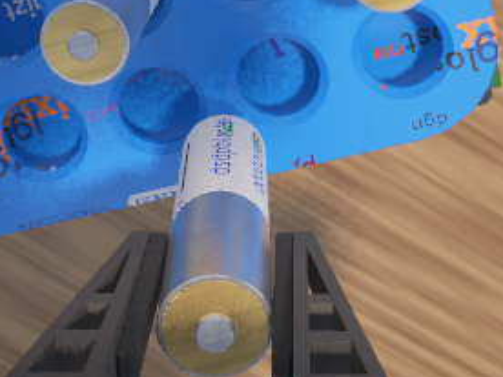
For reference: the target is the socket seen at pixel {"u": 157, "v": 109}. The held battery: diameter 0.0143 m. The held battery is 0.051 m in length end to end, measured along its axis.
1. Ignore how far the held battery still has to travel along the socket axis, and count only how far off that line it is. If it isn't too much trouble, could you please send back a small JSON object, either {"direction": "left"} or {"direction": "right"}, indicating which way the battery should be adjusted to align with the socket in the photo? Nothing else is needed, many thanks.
{"direction": "left"}
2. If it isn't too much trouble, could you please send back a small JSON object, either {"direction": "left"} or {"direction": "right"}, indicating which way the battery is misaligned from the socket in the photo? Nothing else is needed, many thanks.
{"direction": "right"}
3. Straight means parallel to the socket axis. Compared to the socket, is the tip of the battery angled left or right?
Left.
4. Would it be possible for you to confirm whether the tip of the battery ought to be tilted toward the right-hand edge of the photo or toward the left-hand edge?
It ought to be tilted toward the right-hand edge.
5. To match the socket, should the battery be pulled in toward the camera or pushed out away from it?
Pushed out
